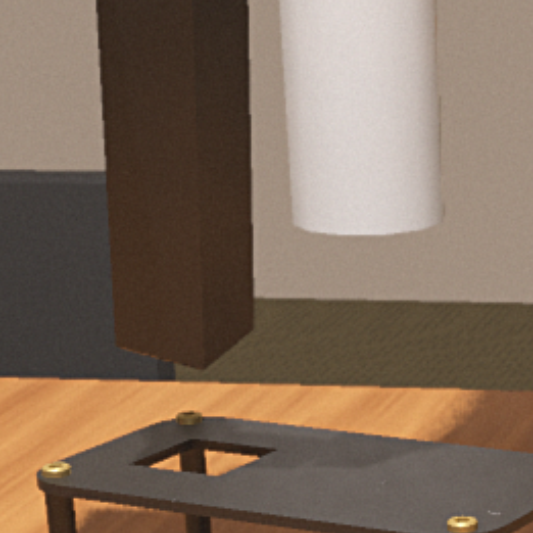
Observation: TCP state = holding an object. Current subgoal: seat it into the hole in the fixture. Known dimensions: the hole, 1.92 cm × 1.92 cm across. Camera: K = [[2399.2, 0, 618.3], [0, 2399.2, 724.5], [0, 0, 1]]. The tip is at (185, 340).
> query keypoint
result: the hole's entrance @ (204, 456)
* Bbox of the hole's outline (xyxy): [128, 438, 278, 475]
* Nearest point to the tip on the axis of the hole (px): (195, 341)
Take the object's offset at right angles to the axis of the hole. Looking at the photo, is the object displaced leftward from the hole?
Yes
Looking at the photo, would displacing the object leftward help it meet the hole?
No
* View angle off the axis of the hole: 75 degrees
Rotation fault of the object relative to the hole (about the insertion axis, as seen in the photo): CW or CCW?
CCW
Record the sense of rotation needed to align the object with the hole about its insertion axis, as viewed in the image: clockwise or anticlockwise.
clockwise
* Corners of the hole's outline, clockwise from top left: (128, 464), (191, 438), (278, 449), (217, 475)
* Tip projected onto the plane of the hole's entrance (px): (195, 455)
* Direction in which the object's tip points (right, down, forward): [-0.07, 0.80, 0.59]
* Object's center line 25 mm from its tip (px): (180, 209)
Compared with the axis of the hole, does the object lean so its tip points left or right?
Left
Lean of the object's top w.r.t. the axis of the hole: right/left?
Right
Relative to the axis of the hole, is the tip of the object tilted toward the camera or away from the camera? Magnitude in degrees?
15 degrees away
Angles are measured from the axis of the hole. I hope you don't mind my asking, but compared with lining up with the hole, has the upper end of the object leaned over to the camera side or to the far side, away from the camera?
Camera side
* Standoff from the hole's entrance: 21.0 mm
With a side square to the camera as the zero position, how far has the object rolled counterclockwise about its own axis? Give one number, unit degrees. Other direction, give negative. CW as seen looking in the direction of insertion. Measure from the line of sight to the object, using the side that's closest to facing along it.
-31
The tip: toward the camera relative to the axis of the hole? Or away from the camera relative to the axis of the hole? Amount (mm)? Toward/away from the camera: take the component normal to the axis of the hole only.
1.2 mm away
